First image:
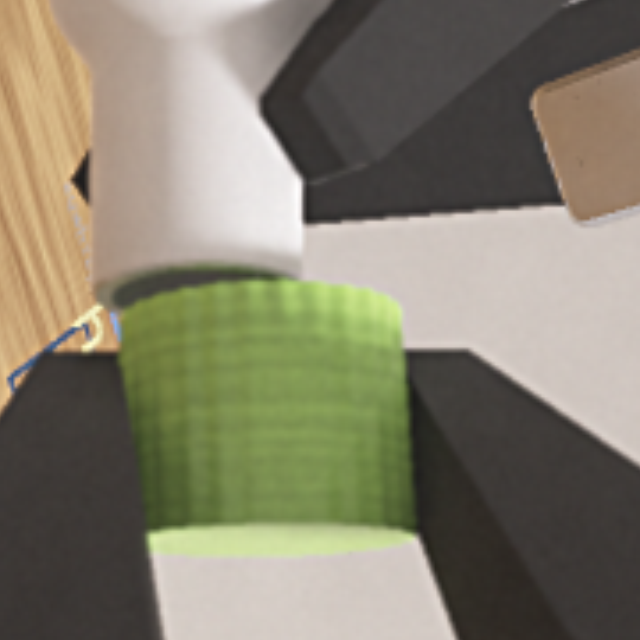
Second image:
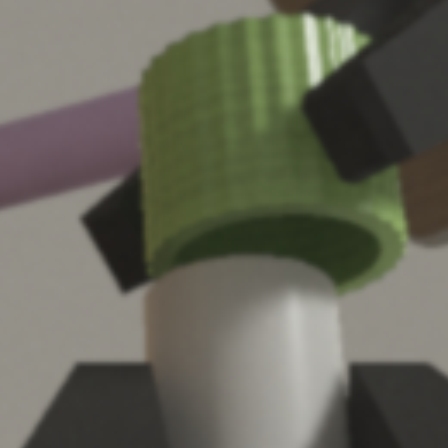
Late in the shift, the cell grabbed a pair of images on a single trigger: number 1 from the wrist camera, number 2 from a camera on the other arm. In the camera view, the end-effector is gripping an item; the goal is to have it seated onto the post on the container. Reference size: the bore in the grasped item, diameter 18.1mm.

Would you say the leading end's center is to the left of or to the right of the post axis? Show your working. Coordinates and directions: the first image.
Leading end at (258, 317), post at (197, 297)
Gap along the axis ≈ 1.6 mm
Pushed straight on, it lands at (257, 298)
Its miss has a component of 60.3 px to the right
Scale that way ≈ 12.57 px/mm
Offset = 60.3 / 12.57 = 4.8 mm
=> right
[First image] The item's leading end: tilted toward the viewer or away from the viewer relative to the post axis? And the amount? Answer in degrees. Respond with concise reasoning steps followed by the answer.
If it were straight, the item would be seen about 74° from end-on
It's seen about 76° from end-on
Its rear end leans 76 - 74 = 2° away from the viewer, so its leading end points toward the viewer
=> toward, 2°
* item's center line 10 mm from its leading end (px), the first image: (263, 441)
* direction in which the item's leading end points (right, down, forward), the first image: [-0.01, -0.96, 0.27]
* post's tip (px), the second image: (238, 295)
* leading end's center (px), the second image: (275, 260)
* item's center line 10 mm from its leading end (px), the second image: (266, 158)
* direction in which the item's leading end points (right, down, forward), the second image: [0.02, 0.92, -0.38]
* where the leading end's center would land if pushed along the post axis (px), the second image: (276, 276)
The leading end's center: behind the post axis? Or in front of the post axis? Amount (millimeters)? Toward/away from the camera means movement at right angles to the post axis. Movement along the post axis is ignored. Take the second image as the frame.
in front, 3.4 mm
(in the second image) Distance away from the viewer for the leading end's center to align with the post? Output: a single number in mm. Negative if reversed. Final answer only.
3.4
